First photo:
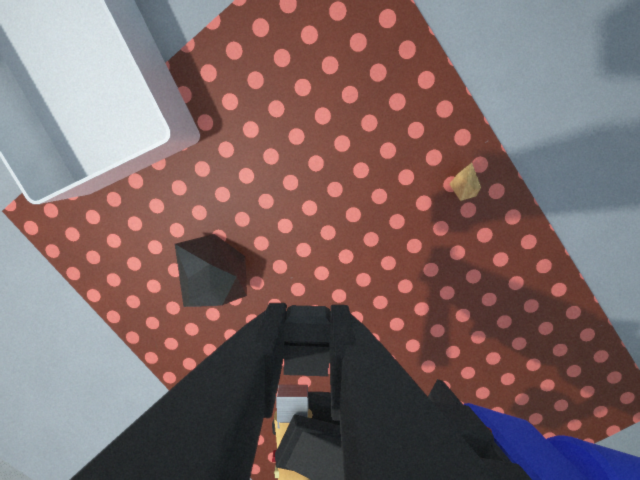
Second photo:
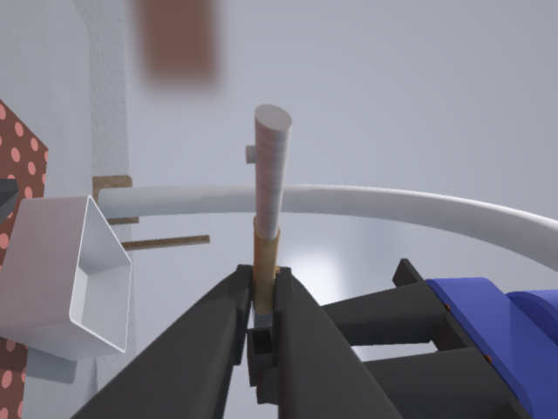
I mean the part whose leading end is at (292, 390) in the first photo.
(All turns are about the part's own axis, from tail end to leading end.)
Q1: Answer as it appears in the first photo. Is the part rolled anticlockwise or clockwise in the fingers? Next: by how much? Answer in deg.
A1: Clockwise, 11 deg

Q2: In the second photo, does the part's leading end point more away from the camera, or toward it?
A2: Away

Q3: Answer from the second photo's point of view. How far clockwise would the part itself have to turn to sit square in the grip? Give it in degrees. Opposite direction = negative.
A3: 11
